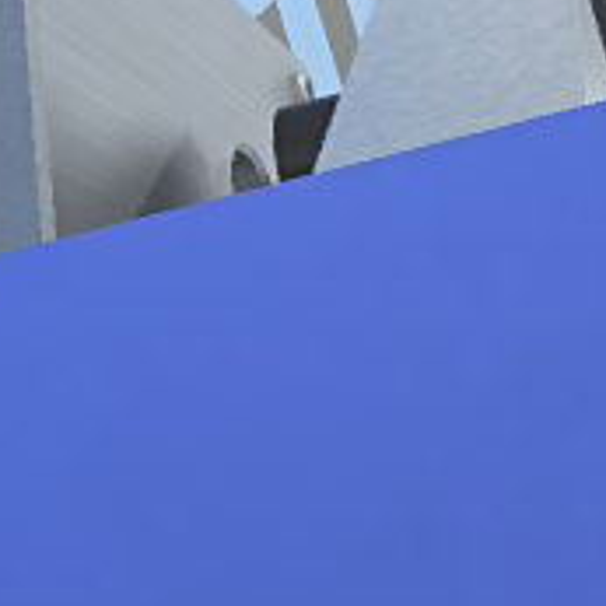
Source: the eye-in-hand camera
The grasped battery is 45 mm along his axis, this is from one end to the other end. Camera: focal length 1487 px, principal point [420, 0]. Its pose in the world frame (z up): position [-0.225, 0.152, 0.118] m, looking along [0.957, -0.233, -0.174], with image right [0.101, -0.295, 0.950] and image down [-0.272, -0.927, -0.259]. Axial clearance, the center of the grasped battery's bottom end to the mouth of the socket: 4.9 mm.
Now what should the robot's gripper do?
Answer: Move the grasped battery 0.0029 m toward the bottom of the picture and 0.0036 m further from the camera. Then guide it straight in.
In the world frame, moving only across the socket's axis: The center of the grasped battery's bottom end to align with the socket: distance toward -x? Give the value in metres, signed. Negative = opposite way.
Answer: -0.0024
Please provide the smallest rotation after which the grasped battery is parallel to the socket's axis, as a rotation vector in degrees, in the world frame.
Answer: [-2, -1, 0]
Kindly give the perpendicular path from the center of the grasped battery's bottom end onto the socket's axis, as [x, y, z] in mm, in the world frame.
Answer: [2.4, -4.0, 0.0]
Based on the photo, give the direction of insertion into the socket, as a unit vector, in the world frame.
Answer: [0.00, 0.00, -1.00]
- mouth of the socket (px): [257, 207]
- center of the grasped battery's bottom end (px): [289, 165]
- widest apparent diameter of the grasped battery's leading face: 114 px
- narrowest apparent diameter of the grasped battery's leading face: 29 px
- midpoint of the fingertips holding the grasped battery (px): [538, 87]
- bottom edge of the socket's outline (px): [272, 267]
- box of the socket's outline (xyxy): [234, 149, 280, 267]
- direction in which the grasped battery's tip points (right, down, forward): [-0.96, 0.24, 0.15]
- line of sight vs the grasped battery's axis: 75.3°
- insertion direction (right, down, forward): [-0.95, 0.26, 0.17]
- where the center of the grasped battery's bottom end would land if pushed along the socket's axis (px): [238, 179]
